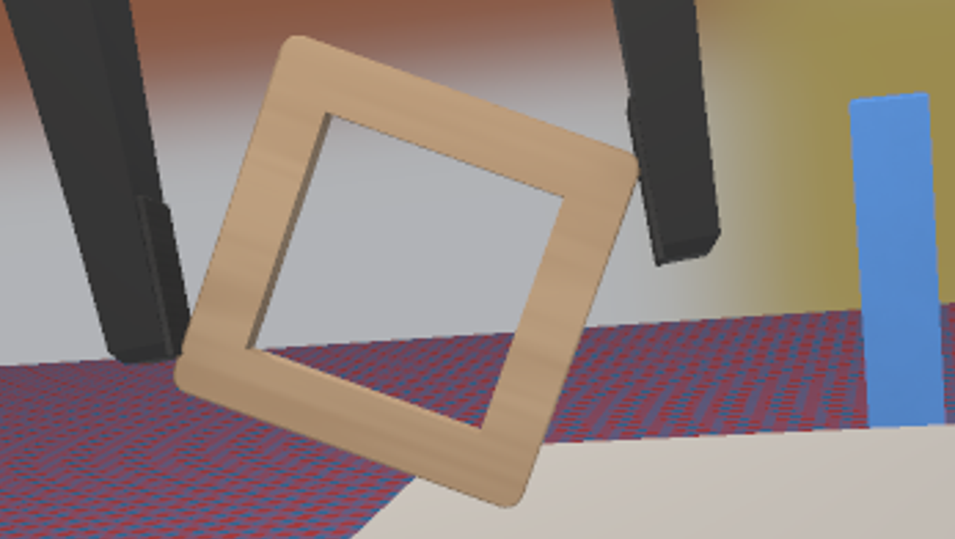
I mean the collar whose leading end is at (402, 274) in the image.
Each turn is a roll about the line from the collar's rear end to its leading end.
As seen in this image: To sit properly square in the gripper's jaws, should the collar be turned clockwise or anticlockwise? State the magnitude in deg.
31° anticlockwise

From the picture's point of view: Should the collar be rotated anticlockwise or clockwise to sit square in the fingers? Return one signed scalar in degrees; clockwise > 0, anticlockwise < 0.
-31

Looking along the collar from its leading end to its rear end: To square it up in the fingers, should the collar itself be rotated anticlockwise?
Yes

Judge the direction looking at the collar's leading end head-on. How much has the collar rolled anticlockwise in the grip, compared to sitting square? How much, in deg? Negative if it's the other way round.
-31
